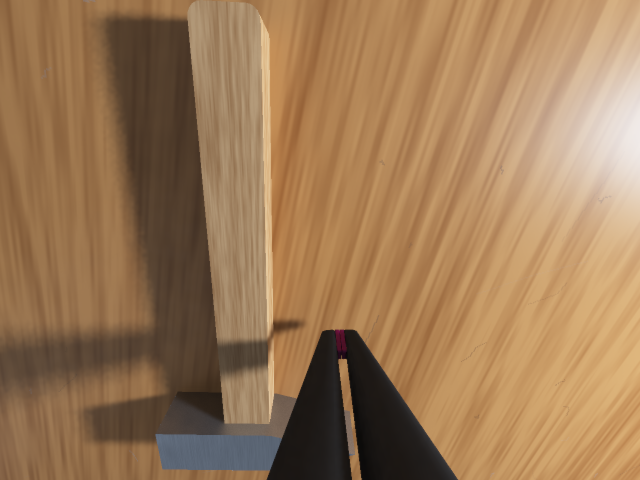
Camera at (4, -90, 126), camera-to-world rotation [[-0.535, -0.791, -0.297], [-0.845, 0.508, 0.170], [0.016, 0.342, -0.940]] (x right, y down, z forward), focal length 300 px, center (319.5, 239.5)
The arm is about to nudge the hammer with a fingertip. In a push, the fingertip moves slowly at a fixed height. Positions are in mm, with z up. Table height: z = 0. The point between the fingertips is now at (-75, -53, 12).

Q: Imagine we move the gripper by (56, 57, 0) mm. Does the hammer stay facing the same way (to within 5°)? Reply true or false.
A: false

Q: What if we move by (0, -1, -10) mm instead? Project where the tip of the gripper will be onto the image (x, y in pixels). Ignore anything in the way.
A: (339, 319)
